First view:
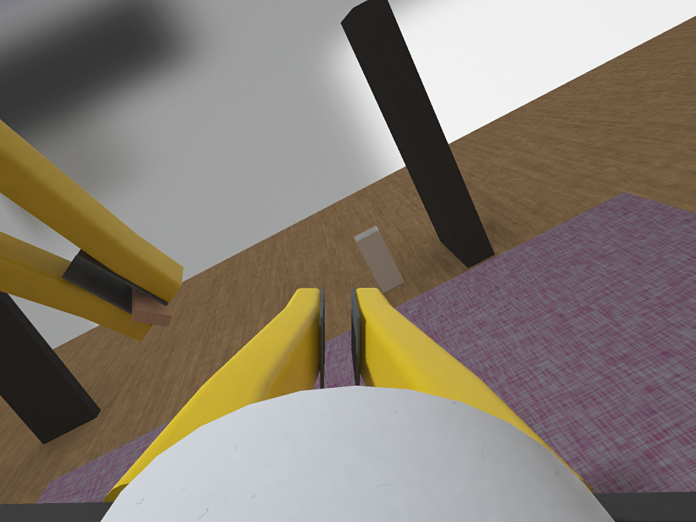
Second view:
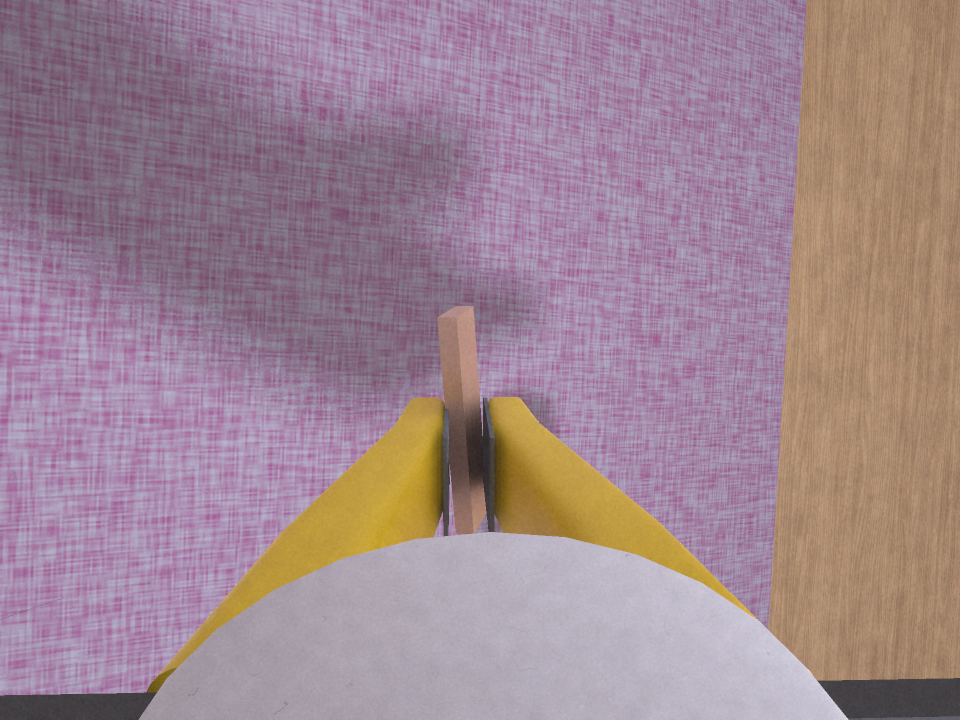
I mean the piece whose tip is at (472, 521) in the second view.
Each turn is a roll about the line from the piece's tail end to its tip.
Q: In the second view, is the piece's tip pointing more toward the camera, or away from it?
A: away

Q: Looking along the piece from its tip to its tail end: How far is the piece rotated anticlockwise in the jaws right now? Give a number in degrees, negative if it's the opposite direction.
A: 18

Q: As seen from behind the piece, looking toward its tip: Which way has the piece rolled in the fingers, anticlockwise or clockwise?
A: clockwise

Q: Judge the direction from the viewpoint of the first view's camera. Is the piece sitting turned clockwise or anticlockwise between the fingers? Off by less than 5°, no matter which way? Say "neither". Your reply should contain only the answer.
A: anticlockwise

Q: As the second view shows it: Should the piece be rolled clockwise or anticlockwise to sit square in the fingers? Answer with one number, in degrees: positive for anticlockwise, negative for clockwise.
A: 18
